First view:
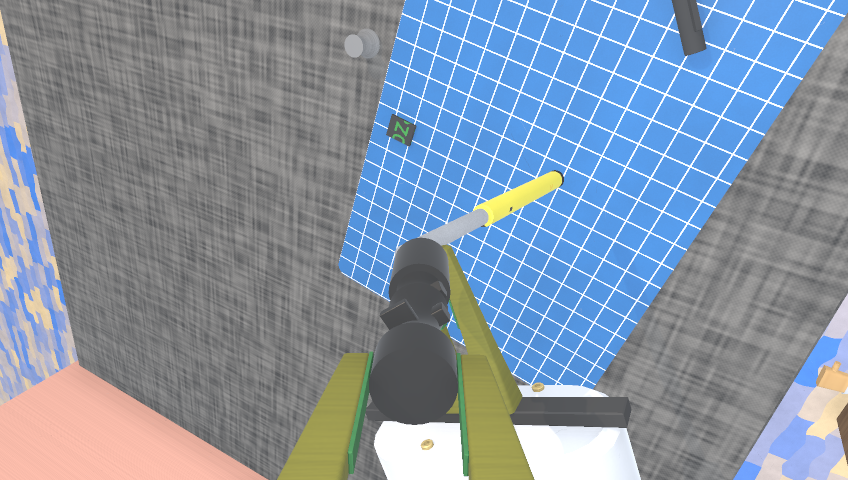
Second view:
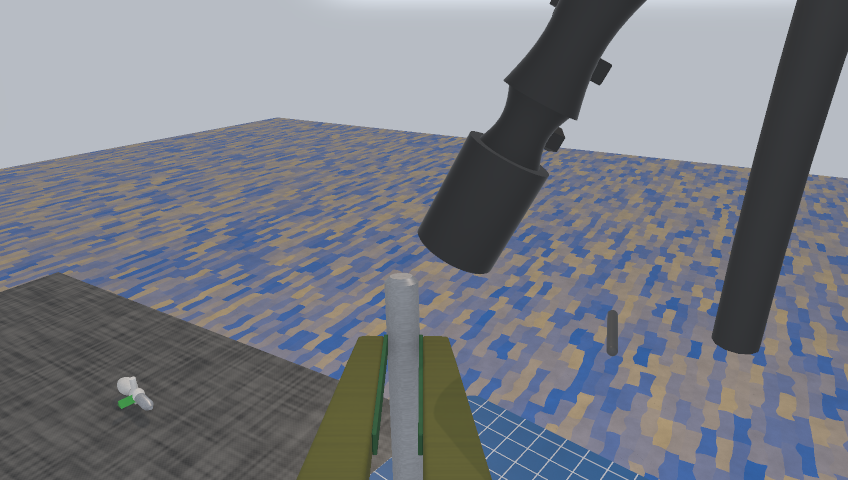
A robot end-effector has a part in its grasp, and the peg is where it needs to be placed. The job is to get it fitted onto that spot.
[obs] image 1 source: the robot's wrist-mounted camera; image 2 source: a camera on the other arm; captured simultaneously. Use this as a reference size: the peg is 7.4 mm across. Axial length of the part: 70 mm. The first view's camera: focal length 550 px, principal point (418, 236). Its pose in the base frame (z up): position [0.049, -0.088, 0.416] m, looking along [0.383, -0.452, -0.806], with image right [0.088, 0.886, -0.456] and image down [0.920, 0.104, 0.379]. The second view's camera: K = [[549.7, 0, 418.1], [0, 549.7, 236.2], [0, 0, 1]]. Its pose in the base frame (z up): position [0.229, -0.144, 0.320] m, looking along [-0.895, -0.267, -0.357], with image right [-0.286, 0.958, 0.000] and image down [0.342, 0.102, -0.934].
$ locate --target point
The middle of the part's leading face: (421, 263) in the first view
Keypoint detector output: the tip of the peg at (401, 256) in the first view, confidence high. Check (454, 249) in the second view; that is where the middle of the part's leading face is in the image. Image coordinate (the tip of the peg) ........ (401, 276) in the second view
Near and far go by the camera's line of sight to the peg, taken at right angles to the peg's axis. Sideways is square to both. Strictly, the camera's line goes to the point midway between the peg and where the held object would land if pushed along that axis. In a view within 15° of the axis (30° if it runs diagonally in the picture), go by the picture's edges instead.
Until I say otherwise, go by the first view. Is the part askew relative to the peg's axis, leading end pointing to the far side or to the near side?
far side

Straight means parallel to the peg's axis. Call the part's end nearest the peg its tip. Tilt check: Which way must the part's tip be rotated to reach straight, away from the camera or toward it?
The tip must be rotated 25° toward the camera.

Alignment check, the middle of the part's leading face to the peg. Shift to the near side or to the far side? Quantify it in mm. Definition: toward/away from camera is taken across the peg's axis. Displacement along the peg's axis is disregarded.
10.5 mm to the far side

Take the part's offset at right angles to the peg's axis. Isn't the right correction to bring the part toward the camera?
No

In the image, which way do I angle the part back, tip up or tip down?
Tip down

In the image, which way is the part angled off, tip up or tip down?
Tip up
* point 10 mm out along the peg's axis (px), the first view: (385, 265)
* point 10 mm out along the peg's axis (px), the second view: (399, 230)
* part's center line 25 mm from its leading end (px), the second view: (514, 144)
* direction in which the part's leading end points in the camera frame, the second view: [-0.44, 0.82, 0.37]
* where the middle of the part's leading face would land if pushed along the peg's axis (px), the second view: (454, 277)
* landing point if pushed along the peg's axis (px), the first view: (430, 257)
